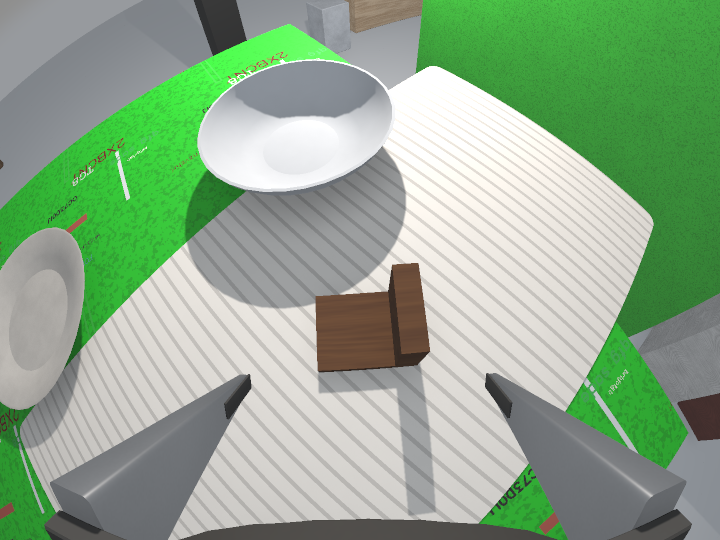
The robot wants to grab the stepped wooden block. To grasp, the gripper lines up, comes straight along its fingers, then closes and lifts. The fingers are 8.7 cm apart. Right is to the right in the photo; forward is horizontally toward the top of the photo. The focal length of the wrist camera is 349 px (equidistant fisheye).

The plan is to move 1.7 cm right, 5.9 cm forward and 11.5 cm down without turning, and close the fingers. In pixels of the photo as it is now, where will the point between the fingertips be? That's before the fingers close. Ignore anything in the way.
(391, 316)

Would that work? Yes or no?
Yes

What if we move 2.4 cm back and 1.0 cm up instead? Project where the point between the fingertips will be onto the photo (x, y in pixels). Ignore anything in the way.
(368, 454)

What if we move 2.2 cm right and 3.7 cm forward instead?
(424, 288)

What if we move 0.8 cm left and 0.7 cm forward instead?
(347, 365)

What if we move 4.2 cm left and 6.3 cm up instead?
(165, 347)

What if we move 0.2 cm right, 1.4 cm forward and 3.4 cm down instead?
(372, 361)

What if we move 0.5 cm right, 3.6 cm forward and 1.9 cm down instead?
(379, 305)

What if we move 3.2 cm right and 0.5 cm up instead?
(459, 380)

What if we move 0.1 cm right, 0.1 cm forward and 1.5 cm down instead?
(370, 384)
